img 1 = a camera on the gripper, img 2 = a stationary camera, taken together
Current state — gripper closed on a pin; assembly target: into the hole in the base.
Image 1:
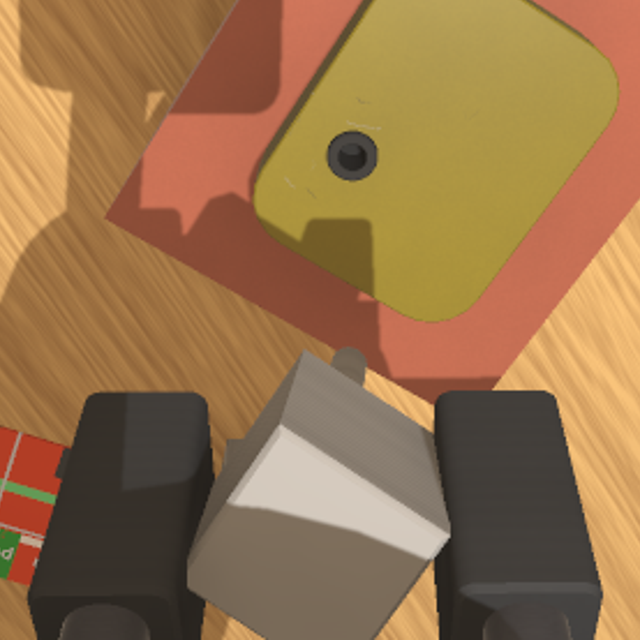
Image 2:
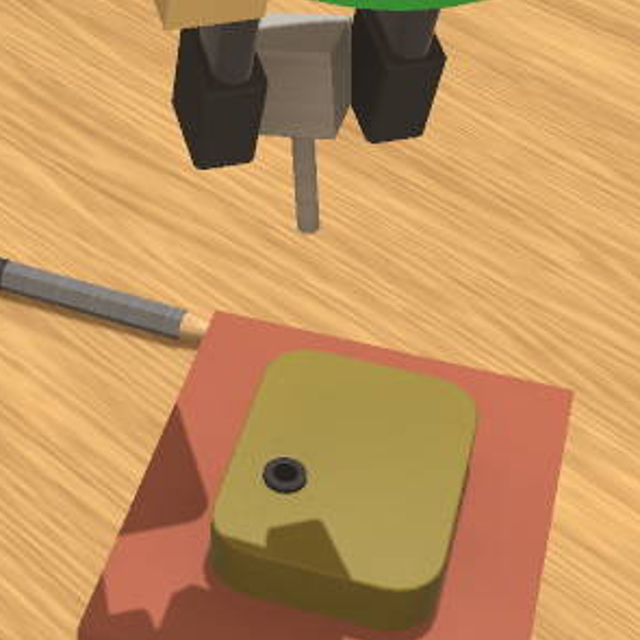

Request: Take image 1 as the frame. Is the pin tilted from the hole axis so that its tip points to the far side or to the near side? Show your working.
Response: If it were straight, the pin would be seen about 31° from end-on
It's seen about 22° from end-on
Its rear end leans 31 - 22 = 9° to the near side, so its tip points to the far side
=> far side
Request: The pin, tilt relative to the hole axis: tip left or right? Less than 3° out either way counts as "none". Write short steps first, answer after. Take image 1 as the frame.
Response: Tip at (349, 362)
30 mm back along its center line: (323, 490)
If it were straight, that would be at (350, 538)
The difference has a component of 26.1 px left
At about 11.08 px/mm, that's 26.1 / 11.08 = 2.4 mm
Its rear end leans asin(2.4 / 30) = 5° that way, so its tip points right
=> right
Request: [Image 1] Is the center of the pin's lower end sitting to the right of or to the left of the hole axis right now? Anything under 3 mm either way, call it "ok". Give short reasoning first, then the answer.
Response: Tip at (349, 362), hole at (352, 157)
Gap along the axis ≈ 69.0 mm
Pushed straight in, it lands at (348, 165)
Its miss has a component of 4.1 px left
Scale that way ≈ 5.39 px/mm
Offset = 4.1 / 5.39 = 0.8 mm
=> ok
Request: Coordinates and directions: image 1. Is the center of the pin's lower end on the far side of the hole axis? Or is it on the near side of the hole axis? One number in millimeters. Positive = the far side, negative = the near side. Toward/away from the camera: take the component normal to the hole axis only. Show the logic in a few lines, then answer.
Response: Image 1: tip at (349, 362), hole at (352, 157)
Image 2: tip at (308, 229), hole at (285, 472)
Let g be the gap along the axis, d the offset away from image 1's camera, and s the offset to the right in image 1
s ≈ -0.8 mm
In image 1 it looks 24.4 mm out along the axis: 0.33 g + 0.94 d + 0.01 s = 24.4
In image 2 it looks 45.4 mm out along the axis: 0.68 g - 0.68 d + 0.29 s = 45.4
Solving: g = 68.9 mm, d = 1.8 mm
=> 1.8
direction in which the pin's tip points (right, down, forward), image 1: [0.07, -0.12, 0.99]
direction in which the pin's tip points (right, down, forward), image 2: [0.11, 0.84, 0.53]
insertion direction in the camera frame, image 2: [-0.01, 0.77, 0.64]
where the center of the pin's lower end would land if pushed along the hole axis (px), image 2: (284, 478)
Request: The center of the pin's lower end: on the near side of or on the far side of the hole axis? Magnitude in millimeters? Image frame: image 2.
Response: near side, 1.7 mm
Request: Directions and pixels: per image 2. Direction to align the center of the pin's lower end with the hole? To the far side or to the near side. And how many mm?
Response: far side, 1.7 mm
